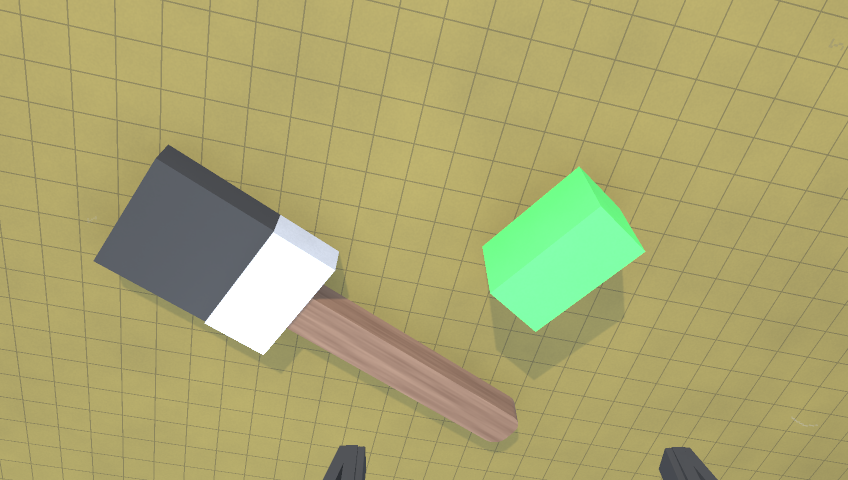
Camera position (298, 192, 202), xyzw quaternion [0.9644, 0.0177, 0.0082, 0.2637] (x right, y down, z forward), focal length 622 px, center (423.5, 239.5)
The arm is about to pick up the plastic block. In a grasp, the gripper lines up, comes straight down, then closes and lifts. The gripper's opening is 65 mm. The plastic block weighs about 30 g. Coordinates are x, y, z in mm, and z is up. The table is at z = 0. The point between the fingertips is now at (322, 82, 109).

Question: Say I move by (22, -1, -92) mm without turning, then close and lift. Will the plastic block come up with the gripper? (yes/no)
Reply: yes

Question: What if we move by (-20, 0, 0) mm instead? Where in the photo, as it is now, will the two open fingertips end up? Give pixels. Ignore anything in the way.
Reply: (275, 454) and (572, 455)

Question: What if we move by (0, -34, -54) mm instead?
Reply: (379, 393) and (580, 394)

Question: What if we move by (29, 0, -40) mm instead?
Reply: (483, 340) and (717, 342)

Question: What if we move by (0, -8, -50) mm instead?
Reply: (378, 337) and (597, 339)

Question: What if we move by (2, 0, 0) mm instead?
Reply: (375, 456) and (670, 457)
